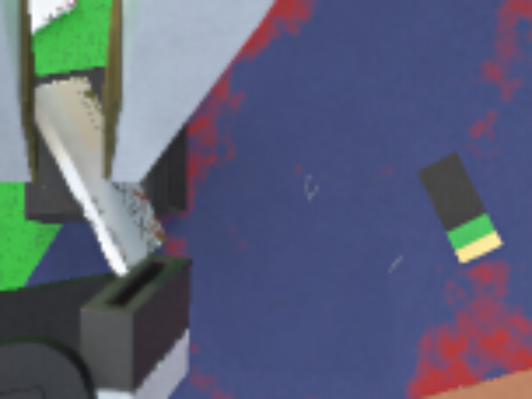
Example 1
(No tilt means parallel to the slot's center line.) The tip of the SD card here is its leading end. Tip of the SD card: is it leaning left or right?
Right.

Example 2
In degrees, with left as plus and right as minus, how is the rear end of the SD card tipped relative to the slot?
+28°

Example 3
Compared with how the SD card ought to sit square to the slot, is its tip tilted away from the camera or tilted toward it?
Toward it
